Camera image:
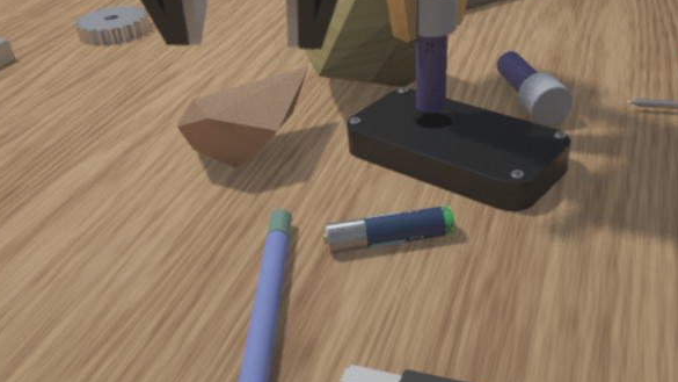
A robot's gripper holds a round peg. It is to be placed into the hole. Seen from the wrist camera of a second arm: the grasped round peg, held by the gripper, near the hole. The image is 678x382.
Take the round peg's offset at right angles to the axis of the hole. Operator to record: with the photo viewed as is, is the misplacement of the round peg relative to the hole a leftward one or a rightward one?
Leftward
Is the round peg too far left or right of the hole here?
left
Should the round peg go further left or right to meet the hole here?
right
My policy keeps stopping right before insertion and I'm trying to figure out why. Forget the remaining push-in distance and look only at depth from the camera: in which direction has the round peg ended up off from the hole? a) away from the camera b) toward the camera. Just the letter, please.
a
